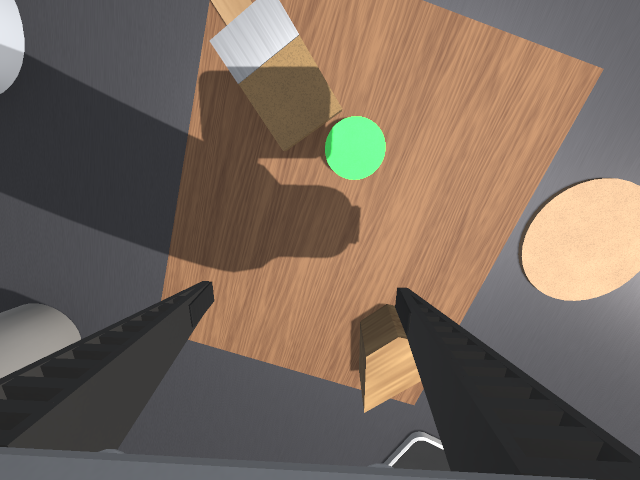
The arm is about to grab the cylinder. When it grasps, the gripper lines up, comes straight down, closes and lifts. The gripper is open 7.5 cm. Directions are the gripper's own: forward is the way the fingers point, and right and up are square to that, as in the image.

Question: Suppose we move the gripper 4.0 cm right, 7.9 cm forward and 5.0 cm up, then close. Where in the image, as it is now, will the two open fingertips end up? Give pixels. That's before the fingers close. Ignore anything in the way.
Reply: [319, 160] and [441, 162]

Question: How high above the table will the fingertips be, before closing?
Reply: 1.4 cm

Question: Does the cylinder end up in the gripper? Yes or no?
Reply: Yes

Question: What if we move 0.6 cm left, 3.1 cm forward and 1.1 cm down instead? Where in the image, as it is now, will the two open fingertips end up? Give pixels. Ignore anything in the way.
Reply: [227, 281] and [368, 286]

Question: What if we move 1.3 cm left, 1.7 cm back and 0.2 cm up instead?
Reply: [157, 308] and [369, 316]
